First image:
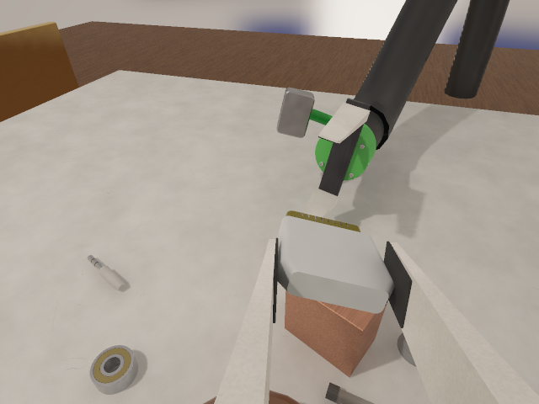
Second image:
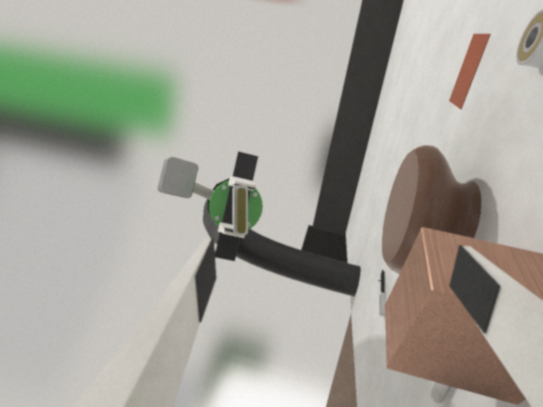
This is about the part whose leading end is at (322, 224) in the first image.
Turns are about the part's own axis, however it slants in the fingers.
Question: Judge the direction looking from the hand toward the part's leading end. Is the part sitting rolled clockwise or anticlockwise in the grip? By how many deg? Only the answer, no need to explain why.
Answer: 12.7° clockwise
